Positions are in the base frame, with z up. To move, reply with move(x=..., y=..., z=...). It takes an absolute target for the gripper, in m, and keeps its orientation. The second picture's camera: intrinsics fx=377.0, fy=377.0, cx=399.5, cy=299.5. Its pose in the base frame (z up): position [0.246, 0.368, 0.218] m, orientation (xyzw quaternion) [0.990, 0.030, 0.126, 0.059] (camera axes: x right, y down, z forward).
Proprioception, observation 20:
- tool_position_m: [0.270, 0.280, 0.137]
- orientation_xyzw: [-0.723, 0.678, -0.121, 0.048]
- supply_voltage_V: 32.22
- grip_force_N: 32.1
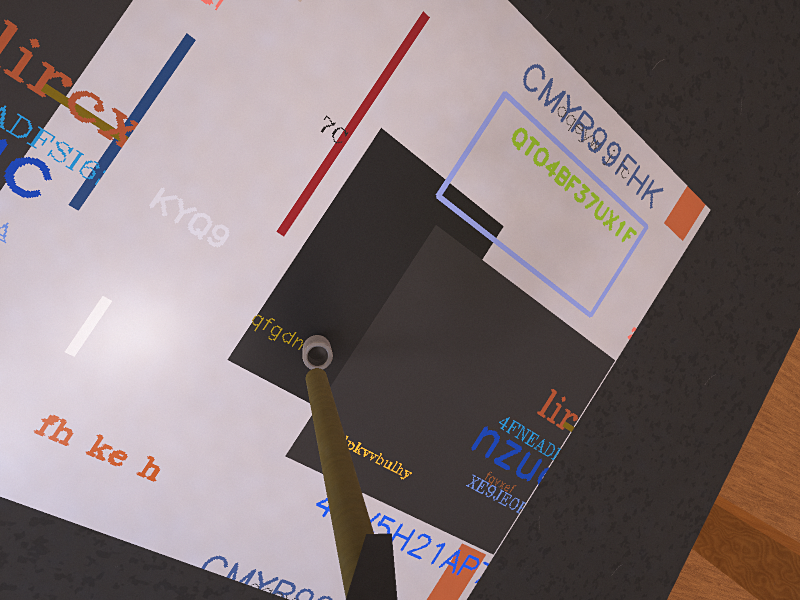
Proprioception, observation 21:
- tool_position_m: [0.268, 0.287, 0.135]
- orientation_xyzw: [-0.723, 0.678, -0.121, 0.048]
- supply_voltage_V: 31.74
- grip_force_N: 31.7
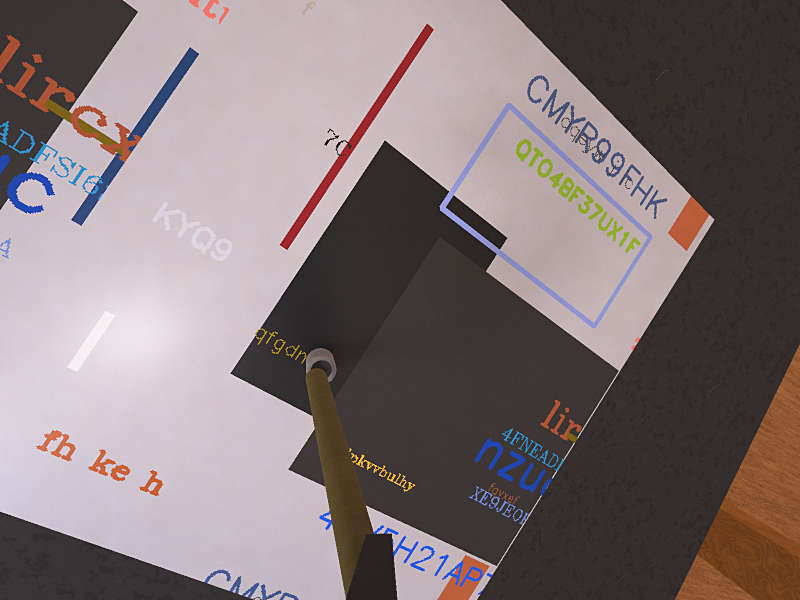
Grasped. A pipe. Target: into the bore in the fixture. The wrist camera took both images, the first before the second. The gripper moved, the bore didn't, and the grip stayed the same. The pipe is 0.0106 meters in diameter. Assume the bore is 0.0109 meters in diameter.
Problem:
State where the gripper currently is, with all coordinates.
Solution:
[0.268, 0.287, 0.135]
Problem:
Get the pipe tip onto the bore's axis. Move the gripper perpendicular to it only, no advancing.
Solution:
move(x=0.271, y=0.288, z=0.135)
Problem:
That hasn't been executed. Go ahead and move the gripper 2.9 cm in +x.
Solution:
move(x=0.297, y=0.287, z=0.135)
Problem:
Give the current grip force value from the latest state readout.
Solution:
31.7 N
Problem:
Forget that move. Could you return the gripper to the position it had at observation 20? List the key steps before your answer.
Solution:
Now at [0.268, 0.287, 0.135]
Move by [0.002, -0.007, 0.002]
x: 0.268 + 0.002 = 0.270
y: 0.287 - 0.007 = 0.280
z: 0.135 + 0.002 = 0.137
Answer: move(x=0.270, y=0.280, z=0.137)
